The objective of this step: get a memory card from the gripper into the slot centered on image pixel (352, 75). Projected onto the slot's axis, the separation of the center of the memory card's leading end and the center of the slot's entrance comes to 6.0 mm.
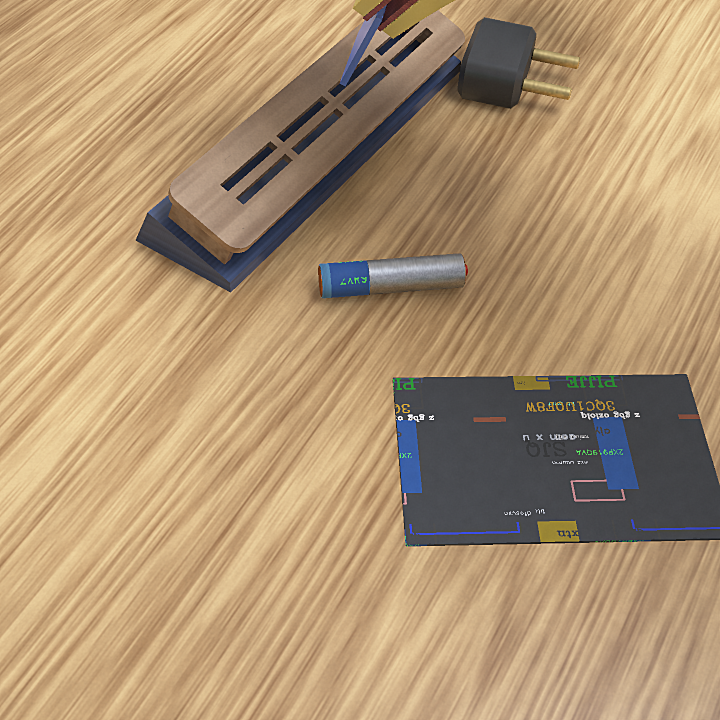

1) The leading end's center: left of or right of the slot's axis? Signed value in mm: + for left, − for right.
+2.6

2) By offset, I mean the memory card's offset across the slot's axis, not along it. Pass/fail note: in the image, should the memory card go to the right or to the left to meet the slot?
To the right

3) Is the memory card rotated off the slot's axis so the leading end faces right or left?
left

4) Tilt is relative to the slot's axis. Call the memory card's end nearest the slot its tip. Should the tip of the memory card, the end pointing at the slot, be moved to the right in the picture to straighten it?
Yes

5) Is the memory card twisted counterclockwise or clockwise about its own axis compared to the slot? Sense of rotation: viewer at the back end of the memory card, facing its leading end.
counterclockwise

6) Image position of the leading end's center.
(351, 59)

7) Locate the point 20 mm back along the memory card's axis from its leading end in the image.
(373, 18)

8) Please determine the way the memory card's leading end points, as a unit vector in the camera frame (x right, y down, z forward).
[-0.35, 0.40, 0.84]

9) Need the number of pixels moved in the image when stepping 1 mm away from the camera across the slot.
2.2

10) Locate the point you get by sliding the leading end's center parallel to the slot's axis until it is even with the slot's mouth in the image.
(345, 71)

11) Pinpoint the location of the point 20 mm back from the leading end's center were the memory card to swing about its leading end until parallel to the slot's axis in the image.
(372, 17)
